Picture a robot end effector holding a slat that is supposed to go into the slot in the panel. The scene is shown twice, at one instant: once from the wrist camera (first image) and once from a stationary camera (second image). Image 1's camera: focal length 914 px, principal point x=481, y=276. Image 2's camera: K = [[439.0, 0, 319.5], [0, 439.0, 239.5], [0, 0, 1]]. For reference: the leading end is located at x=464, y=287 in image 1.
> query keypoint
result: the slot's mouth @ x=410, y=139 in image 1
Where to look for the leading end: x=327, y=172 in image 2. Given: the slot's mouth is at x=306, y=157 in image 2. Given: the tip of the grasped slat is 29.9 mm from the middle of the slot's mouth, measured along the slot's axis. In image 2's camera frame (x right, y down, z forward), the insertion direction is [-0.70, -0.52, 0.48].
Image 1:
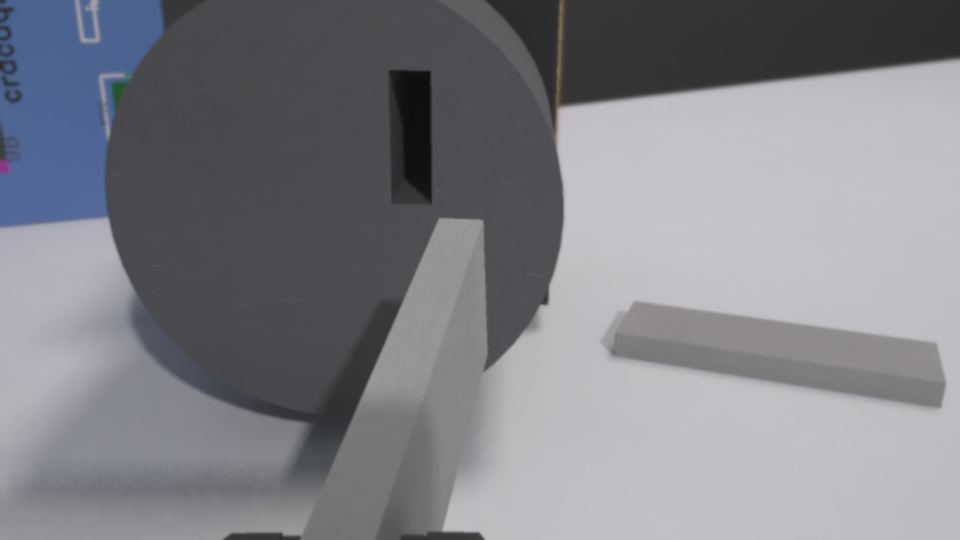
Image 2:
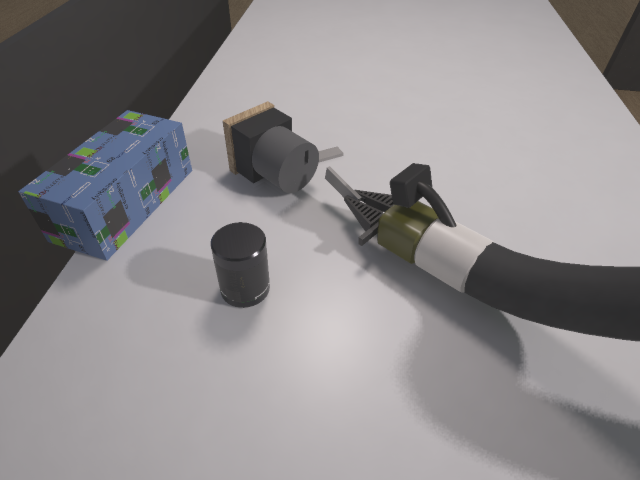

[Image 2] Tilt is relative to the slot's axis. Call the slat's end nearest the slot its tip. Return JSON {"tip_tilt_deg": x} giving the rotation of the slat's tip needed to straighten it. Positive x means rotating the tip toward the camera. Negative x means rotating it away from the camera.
{"tip_tilt_deg": -2}
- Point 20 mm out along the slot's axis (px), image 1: x=394, y=168
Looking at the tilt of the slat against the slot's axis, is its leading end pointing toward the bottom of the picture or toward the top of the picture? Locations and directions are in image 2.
Up
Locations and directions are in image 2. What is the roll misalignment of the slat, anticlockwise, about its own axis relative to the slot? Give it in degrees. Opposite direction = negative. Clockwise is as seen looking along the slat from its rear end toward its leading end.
1
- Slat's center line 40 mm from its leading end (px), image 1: x=394, y=501
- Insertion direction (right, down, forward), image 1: [0.04, -0.34, 0.94]
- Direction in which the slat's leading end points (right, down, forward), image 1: [0.15, -0.49, 0.86]
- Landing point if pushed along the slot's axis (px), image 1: x=474, y=222
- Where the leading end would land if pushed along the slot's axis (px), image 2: x=311, y=162
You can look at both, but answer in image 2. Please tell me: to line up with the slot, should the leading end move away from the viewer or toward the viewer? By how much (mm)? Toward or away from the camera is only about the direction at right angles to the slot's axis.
Toward, 16.8 mm
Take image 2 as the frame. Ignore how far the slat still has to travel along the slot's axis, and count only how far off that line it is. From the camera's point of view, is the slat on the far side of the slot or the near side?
The far side
